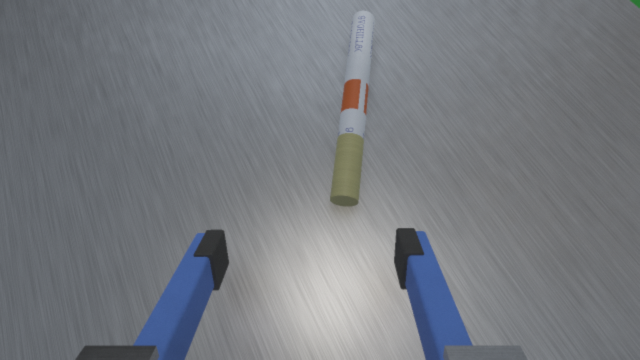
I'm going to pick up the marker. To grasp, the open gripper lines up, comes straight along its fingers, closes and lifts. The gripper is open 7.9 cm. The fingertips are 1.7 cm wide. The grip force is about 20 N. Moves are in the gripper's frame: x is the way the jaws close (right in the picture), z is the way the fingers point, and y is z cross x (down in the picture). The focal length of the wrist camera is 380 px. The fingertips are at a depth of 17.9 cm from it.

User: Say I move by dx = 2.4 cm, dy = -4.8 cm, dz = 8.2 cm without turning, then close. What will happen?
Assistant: It's held firmly, and lifts cleanly.
